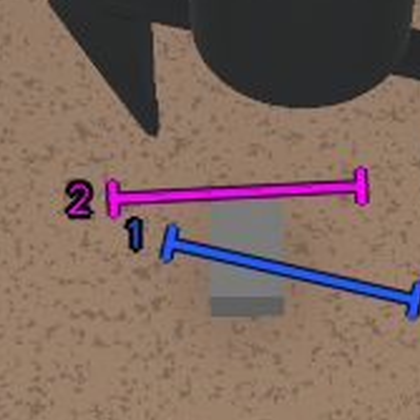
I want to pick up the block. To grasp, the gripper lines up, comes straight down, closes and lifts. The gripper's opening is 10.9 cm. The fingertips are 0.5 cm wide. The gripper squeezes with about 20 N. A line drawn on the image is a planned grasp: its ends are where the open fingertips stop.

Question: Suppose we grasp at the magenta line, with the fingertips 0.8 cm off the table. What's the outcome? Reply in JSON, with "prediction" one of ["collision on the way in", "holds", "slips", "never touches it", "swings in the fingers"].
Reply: {"prediction": "never touches it"}
